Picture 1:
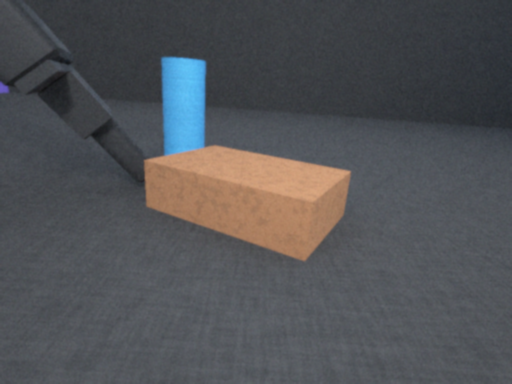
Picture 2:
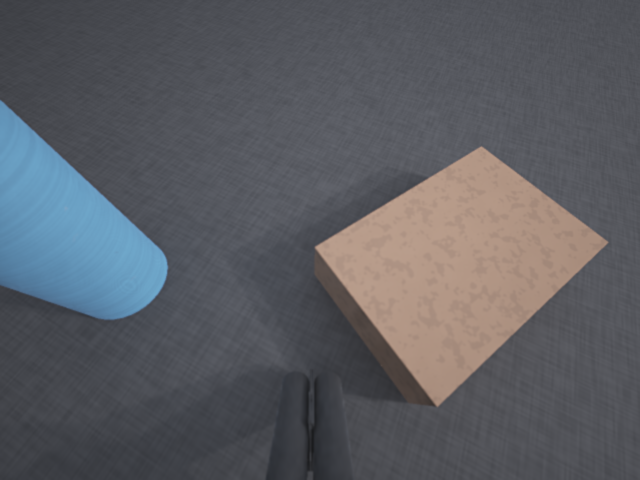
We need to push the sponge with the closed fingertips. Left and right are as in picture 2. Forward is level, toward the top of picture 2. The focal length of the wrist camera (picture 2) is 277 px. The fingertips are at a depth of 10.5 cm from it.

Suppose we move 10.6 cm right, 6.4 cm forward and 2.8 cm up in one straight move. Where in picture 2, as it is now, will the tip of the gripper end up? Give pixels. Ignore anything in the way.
(572, 210)

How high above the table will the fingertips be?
3.7 cm

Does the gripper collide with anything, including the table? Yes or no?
Yes
